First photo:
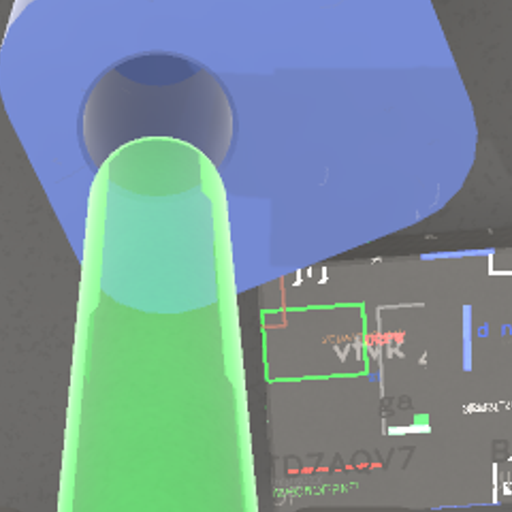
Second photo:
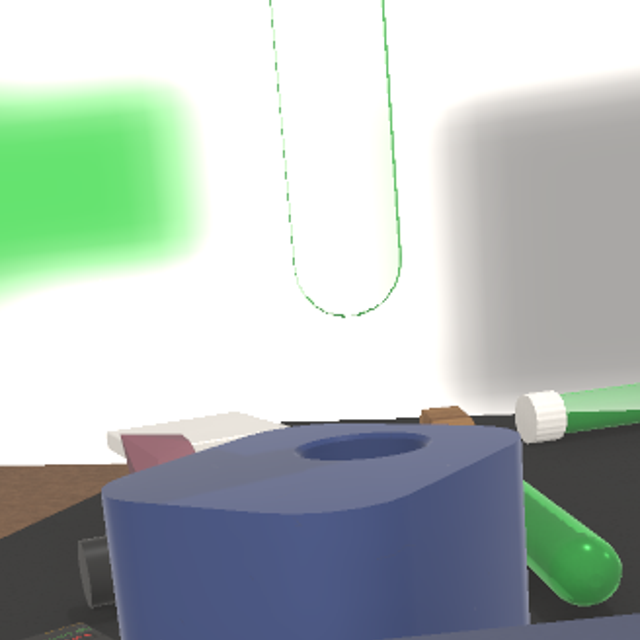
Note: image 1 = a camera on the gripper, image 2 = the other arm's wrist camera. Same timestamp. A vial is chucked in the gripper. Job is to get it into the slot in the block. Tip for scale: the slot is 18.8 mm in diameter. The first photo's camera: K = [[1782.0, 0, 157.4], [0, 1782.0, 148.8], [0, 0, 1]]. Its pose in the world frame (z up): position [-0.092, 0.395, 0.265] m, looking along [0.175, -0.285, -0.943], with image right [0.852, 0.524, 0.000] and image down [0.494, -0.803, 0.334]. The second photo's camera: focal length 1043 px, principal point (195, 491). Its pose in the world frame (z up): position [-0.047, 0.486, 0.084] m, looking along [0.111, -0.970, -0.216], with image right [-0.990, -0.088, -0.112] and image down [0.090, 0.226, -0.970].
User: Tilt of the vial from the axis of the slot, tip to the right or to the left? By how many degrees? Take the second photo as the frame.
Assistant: 0 degrees
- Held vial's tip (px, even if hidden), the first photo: (157, 181)
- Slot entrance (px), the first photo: (157, 128)
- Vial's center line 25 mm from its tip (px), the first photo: (157, 267)
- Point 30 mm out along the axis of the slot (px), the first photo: (157, 216)
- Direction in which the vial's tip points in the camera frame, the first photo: [0.00, -0.33, 0.94]
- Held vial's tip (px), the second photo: (351, 316)
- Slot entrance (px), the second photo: (361, 445)
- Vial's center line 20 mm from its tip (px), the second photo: (340, 172)
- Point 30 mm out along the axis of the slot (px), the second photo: (345, 237)
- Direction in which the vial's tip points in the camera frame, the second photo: [0.11, 0.97, 0.22]
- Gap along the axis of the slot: 19.0 mm
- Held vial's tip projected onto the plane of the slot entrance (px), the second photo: (361, 445)
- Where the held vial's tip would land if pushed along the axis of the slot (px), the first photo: (157, 128)
